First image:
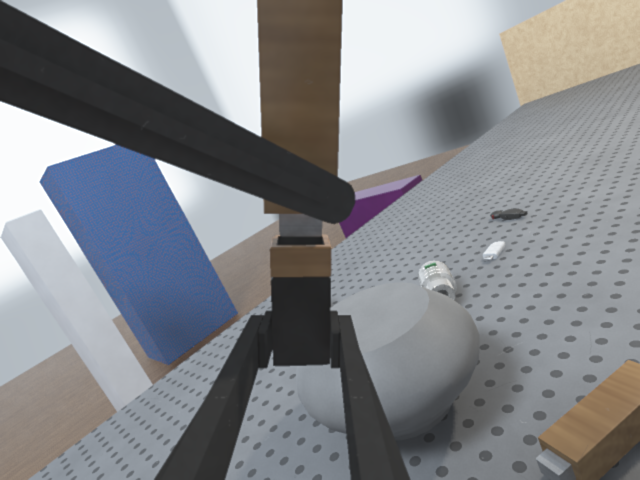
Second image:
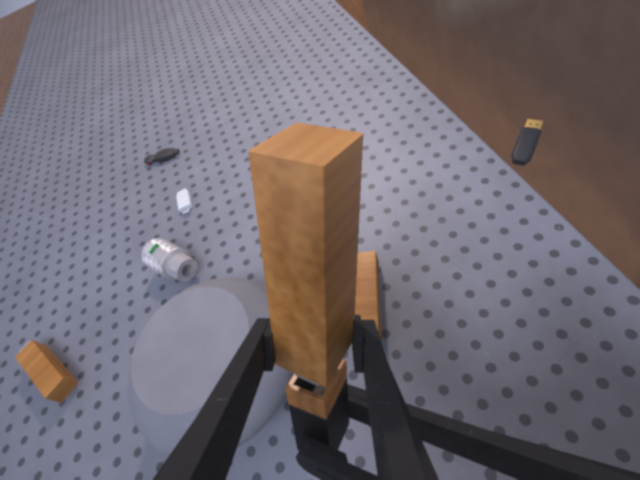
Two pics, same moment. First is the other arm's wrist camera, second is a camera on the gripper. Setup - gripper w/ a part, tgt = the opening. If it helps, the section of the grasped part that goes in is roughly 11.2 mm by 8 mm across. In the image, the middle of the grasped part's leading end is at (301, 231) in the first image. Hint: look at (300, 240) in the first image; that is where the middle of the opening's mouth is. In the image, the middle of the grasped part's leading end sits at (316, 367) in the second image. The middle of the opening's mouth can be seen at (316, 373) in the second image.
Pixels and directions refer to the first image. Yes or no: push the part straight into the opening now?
No. Tilt the part's rear end 3° away from the camera, pivoting on its leading end. Roll it 2° counterclockwise, as seen from its rear end. Then slide it straight in.

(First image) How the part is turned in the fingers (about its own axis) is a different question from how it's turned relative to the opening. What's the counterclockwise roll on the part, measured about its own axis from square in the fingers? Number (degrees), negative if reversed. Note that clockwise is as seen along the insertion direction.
-26

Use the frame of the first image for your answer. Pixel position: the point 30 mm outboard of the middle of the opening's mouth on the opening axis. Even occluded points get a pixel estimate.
(299, 125)

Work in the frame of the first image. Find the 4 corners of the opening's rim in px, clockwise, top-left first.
(277, 236), (322, 235), (324, 245), (276, 245)

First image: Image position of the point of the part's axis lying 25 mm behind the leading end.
(300, 136)

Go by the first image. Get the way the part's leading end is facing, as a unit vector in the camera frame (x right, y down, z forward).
[-0.01, 0.95, 0.32]

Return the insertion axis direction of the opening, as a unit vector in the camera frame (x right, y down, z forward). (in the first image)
[-0.01, 0.96, 0.27]

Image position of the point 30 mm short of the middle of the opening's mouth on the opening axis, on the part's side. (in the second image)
(307, 298)

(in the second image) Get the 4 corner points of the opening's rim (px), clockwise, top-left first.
(311, 352), (339, 362), (321, 395), (292, 384)

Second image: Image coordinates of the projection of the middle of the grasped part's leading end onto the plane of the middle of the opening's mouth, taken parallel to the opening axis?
(316, 372)

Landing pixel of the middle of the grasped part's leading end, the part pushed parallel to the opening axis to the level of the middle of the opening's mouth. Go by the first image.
(301, 240)
